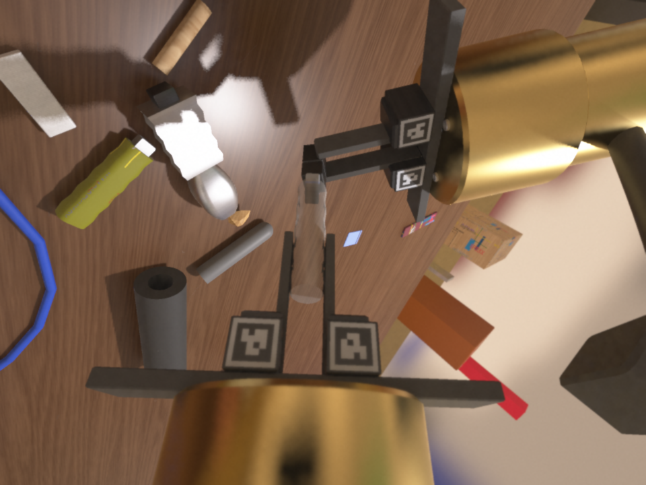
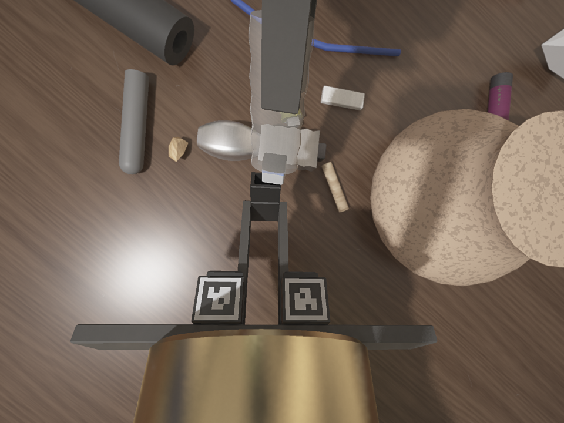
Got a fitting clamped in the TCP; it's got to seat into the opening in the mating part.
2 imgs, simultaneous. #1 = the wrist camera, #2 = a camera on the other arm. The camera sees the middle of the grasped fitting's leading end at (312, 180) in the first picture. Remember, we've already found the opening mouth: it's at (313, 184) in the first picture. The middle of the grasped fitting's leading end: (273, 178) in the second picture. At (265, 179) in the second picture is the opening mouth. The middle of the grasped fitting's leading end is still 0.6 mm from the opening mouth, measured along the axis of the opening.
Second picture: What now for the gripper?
Turn the fitting 10 degrees counterclockwise, as seen from its tail end. Shift the fitting 4 mm left. Then push it straight in.
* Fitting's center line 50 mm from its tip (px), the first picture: (308, 267)
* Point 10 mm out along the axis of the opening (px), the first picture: (313, 199)
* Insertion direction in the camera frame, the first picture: [0.02, -0.84, 0.54]
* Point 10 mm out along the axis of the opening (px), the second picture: (266, 161)
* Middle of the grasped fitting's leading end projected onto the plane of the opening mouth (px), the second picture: (273, 179)
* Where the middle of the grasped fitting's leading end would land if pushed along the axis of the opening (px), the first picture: (312, 179)
